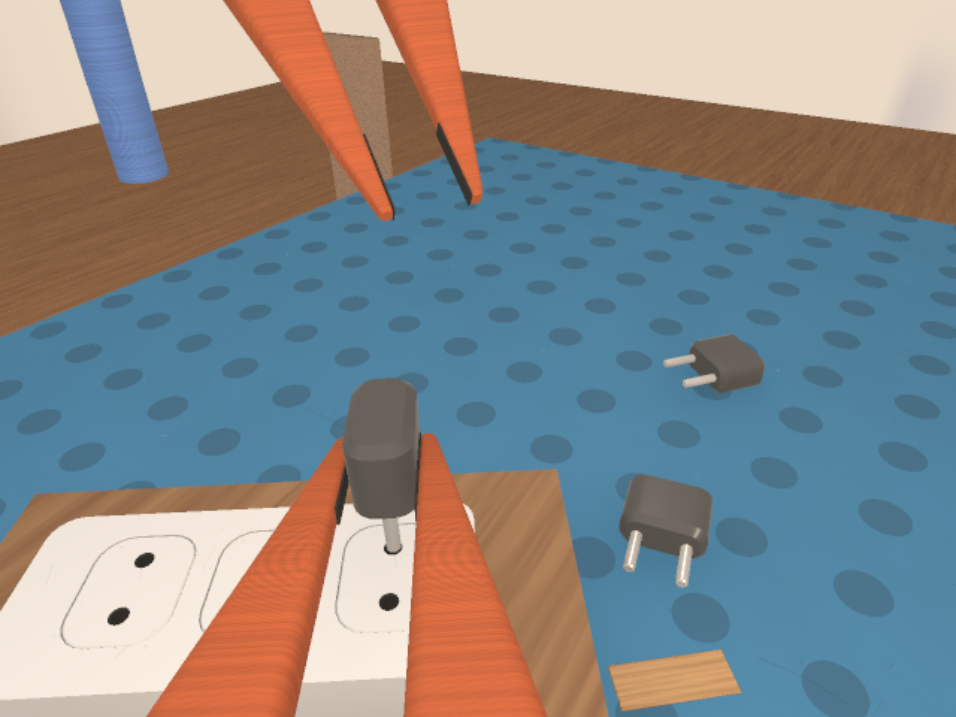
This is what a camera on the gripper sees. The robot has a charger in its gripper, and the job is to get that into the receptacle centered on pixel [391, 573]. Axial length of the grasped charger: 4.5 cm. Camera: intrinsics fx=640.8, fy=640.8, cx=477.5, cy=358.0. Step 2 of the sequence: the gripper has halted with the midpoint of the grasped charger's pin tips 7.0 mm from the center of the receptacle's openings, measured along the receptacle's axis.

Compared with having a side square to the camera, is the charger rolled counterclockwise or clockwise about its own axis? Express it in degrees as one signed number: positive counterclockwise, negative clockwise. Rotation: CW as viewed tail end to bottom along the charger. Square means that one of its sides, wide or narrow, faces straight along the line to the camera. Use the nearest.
-9
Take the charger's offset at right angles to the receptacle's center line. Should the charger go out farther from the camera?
No
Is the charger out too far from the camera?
Yes
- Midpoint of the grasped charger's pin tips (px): (396, 522)
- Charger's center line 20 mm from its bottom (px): (389, 475)
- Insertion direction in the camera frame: [0.02, 0.82, 0.57]
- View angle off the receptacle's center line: 38°
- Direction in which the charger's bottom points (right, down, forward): [0.02, 0.82, 0.57]
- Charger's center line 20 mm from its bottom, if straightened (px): (389, 475)
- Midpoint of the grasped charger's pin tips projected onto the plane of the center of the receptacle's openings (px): (398, 537)
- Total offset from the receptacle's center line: 13.5 mm
